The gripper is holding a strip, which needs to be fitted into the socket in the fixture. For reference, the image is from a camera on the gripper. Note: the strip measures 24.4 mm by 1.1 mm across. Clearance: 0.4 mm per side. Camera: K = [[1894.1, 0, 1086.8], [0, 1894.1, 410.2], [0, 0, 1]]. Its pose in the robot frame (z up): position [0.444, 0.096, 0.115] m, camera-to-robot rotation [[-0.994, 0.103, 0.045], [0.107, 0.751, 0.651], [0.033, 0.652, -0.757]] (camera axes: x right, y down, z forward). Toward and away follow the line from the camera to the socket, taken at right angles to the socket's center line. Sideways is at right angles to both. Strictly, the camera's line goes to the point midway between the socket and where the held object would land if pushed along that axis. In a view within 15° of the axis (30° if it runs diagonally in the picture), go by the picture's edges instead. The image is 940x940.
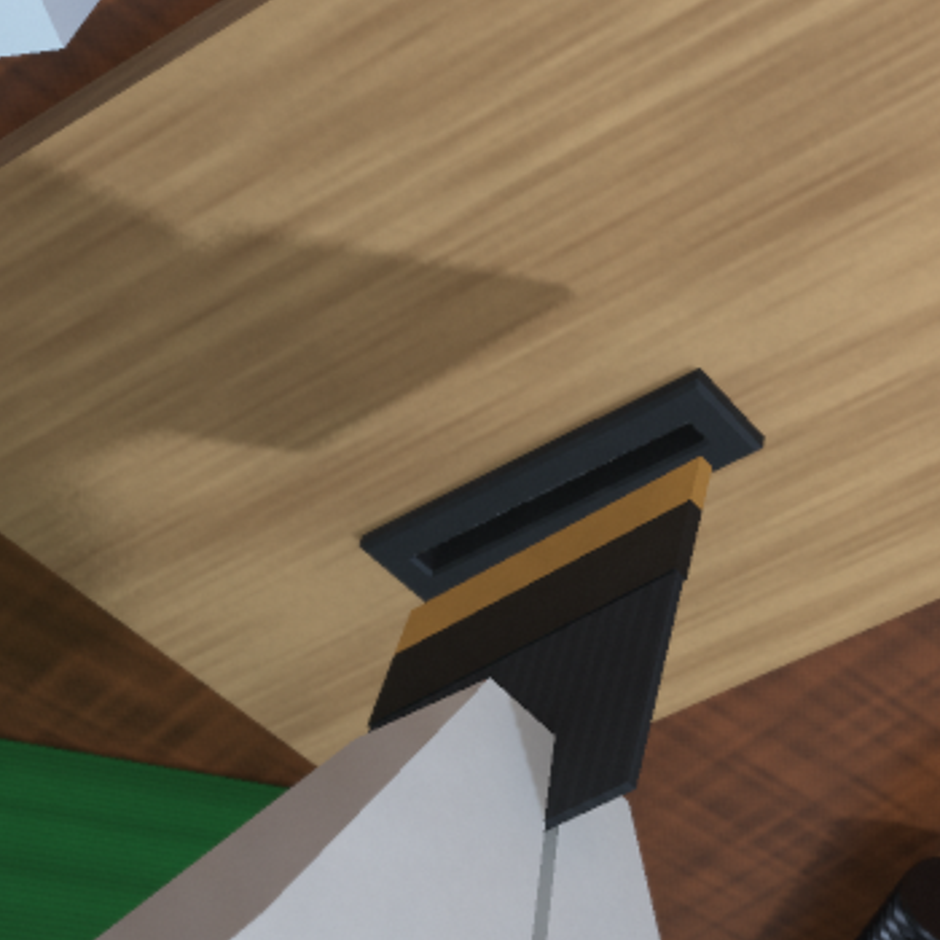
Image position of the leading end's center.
[556, 541]
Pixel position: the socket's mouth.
[556, 502]
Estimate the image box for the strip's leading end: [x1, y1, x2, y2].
[410, 455, 712, 620]
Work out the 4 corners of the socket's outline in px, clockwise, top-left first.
[413, 559], [689, 425], [705, 442], [431, 574]
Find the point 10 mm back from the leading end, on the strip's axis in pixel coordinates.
[521, 655]
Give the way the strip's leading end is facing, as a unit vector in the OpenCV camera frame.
[-0.01, -0.62, 0.78]
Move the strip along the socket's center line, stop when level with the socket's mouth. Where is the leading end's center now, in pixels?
[591, 406]
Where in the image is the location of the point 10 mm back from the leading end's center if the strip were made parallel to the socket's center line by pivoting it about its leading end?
[526, 659]
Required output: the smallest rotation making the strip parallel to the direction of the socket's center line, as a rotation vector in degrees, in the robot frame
[-2, -1, 0]
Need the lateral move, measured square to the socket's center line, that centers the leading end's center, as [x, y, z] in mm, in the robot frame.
[4.9, 8.4, 0.0]
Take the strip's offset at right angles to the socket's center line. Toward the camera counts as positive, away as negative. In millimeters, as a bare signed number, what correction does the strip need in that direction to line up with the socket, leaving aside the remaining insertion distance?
-10
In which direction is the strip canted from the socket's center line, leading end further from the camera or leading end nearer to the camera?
further
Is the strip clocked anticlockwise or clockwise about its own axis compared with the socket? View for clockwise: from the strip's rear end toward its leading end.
anticlockwise
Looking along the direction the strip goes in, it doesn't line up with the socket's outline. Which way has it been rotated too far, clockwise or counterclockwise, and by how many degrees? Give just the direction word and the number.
counterclockwise 3
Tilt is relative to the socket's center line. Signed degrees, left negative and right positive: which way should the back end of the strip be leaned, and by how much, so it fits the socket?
+2°
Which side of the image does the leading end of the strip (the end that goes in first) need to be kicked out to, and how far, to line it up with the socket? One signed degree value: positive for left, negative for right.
2°
